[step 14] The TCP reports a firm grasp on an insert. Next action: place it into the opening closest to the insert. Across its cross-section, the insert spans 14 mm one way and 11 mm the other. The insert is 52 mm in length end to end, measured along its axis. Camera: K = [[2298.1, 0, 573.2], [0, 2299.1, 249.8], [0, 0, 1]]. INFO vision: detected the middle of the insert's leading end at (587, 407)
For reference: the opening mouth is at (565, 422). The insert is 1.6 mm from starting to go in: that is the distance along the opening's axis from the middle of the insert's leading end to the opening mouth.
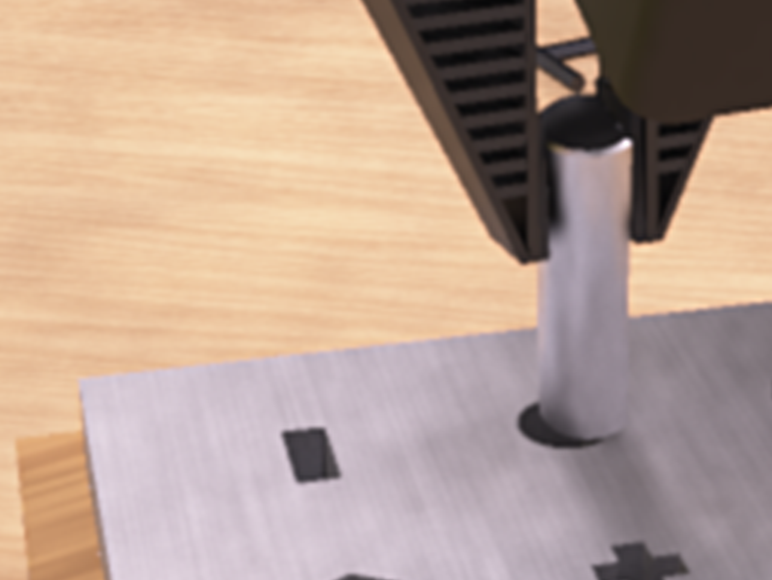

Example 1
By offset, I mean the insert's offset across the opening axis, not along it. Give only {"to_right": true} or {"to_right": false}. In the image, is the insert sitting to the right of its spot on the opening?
{"to_right": true}
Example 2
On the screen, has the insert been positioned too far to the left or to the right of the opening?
It has been positioned too far to the right.
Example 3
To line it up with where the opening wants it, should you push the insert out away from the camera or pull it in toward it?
Pull in
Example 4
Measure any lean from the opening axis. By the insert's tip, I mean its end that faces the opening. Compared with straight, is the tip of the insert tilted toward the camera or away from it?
The tip is tilted 13° away from the camera.
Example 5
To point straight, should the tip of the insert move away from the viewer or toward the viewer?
toward
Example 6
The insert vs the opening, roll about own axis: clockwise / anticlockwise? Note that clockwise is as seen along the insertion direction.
anticlockwise
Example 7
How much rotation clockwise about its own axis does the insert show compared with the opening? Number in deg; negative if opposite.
-6
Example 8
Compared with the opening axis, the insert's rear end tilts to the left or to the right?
left
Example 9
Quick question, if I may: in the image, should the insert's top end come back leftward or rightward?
It should come back 2° rightward.
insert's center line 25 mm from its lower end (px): (587, 278)
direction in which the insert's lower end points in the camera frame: [0.01, 0.76, 0.64]
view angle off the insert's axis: 46 degrees
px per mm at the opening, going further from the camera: 3.6
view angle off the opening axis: 58 degrees
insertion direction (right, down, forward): [-0.03, 0.89, 0.46]
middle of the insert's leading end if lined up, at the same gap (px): (565, 413)
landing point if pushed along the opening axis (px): (586, 416)
